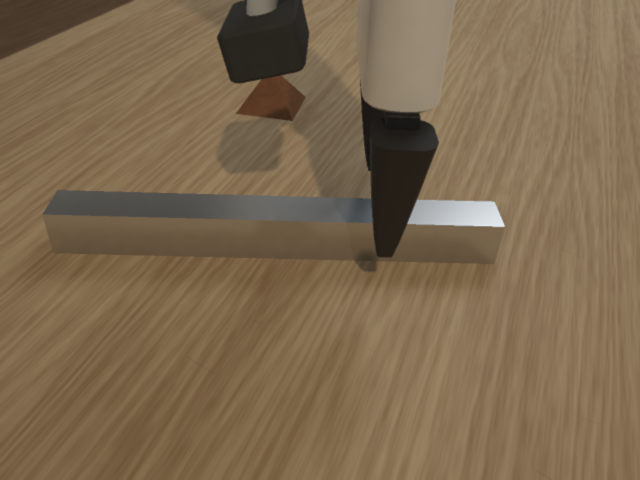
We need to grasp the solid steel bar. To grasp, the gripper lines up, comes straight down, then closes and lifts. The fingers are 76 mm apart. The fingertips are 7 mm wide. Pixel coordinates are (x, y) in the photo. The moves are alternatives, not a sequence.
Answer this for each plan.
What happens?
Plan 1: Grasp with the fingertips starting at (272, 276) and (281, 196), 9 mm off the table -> It's held firmly, and lifts cleanly.
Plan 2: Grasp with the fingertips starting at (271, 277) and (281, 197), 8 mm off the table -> It's held firmly, and lifts cleanly.
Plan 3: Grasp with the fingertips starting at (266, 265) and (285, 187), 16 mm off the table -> It's held firmly, and lifts cleanly.
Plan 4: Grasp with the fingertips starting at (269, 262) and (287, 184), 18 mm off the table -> It's held firmly, and lifts cleanly.
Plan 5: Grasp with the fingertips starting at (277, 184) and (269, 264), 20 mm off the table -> It's held firmly, and lifts cleanly.
